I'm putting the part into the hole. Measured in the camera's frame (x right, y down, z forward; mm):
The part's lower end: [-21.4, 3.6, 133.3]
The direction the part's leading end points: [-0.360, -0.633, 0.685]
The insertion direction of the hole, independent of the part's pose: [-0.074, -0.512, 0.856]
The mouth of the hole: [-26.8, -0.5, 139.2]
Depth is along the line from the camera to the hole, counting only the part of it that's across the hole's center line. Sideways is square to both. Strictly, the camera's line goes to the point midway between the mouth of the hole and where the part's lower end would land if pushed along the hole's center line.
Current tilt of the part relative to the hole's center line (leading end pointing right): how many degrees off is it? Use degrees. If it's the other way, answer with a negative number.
-19

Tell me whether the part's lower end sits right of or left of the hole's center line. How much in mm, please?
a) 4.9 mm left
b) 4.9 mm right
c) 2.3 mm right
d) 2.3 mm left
b

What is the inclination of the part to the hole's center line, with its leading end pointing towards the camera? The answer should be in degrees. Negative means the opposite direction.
+8
